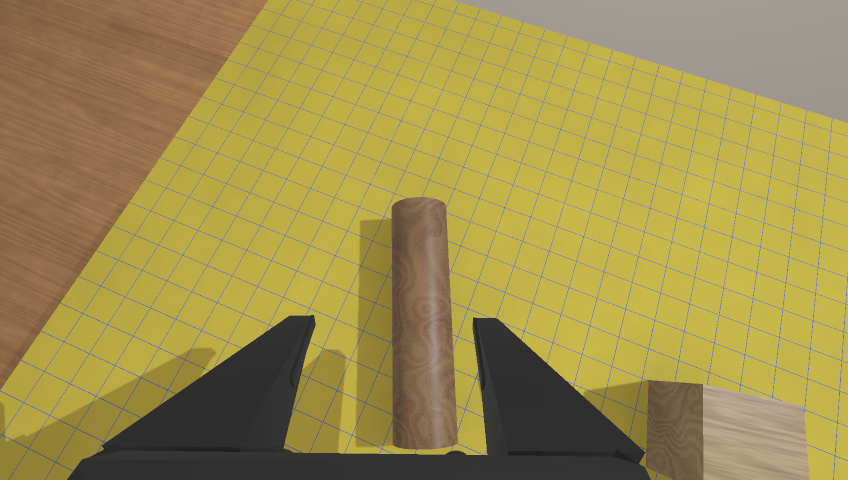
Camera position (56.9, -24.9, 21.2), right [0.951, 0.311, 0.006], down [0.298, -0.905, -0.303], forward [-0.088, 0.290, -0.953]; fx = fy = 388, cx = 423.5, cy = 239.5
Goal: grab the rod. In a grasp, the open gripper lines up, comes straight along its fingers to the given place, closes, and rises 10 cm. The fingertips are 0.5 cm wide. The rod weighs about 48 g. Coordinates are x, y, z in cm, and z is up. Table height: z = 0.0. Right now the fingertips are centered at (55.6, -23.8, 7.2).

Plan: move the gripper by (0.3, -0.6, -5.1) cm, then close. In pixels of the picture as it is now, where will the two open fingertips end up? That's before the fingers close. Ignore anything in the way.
(343, 345) and (461, 347)

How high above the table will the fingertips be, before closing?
2.1 cm

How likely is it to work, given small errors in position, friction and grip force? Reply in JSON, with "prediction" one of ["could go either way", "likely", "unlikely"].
{"prediction": "likely"}

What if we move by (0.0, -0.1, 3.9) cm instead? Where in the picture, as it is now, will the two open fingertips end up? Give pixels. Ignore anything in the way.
(274, 307) and (490, 309)

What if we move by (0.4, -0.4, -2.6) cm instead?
(337, 339) and (472, 341)

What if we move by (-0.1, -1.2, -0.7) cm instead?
(304, 351) and (457, 353)

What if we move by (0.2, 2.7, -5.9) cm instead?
(367, 283) and (475, 284)

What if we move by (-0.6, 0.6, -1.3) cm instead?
(316, 302) and (458, 304)

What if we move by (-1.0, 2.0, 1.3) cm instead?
(301, 248) and (465, 251)

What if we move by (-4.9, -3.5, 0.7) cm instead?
(128, 374) and (301, 376)

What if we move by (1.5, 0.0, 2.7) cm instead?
(338, 325) and (534, 328)
